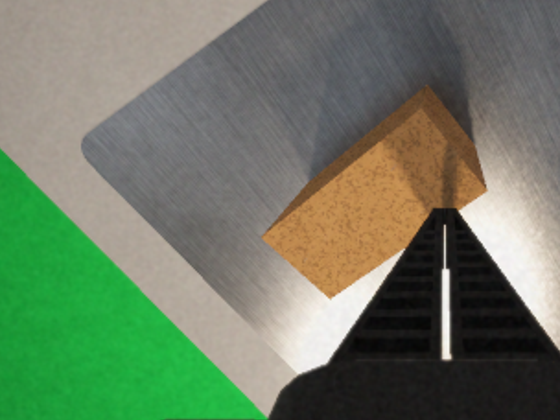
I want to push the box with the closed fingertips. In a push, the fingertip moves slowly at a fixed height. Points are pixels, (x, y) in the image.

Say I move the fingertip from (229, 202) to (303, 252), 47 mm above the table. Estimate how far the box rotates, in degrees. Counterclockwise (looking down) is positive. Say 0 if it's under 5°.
21
